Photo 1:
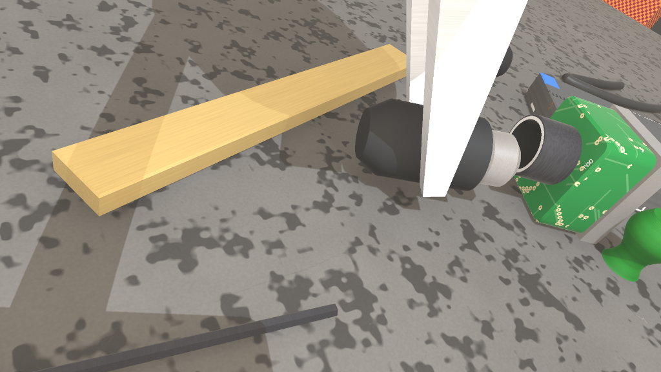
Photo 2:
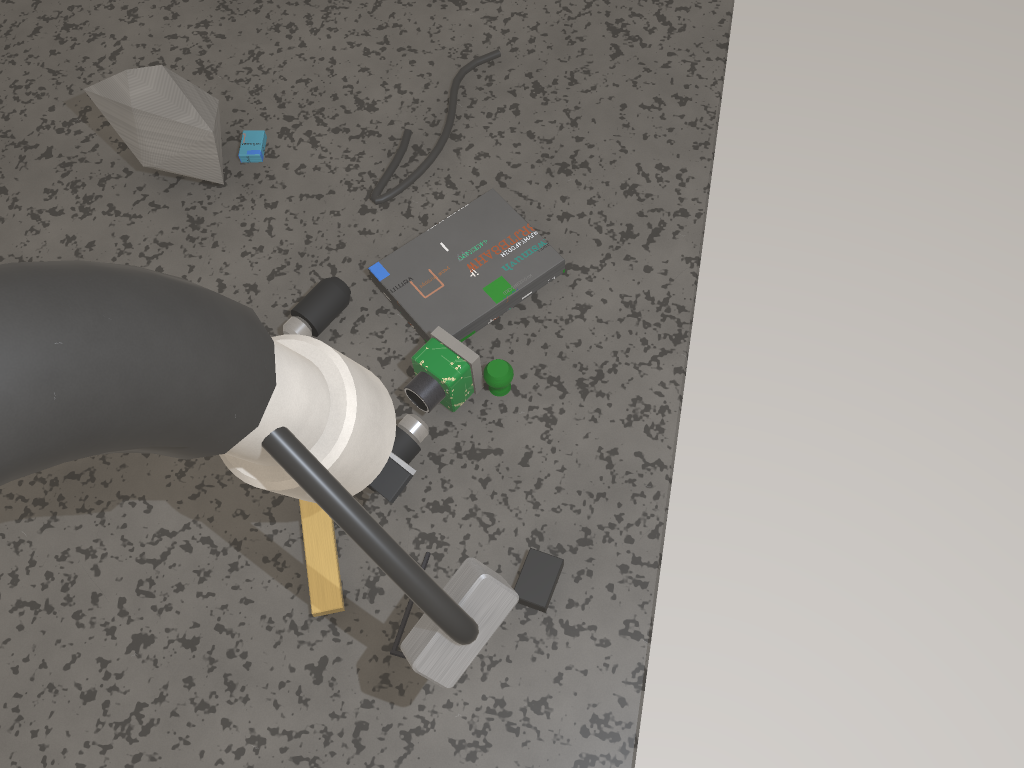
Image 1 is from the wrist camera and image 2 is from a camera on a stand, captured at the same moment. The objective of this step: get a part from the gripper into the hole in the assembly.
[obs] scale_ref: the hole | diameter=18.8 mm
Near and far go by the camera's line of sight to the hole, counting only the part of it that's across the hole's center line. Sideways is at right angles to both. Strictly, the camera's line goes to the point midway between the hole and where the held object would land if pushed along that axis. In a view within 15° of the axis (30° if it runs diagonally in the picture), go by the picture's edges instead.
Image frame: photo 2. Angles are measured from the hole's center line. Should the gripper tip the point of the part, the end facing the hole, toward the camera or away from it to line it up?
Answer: Away from it
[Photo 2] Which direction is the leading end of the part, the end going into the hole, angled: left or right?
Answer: left
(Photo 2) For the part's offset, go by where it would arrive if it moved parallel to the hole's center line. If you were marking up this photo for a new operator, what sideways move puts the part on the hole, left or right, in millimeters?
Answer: Left, 10.9 mm
